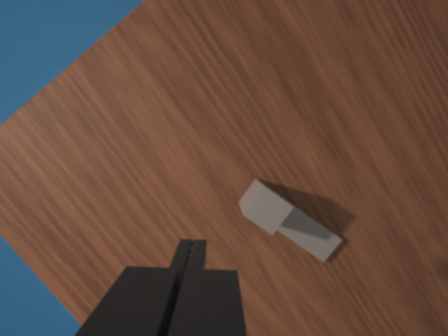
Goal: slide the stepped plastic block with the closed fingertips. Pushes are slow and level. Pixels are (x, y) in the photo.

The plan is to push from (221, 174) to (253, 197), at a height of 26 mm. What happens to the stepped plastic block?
It slides along with almost no turn.
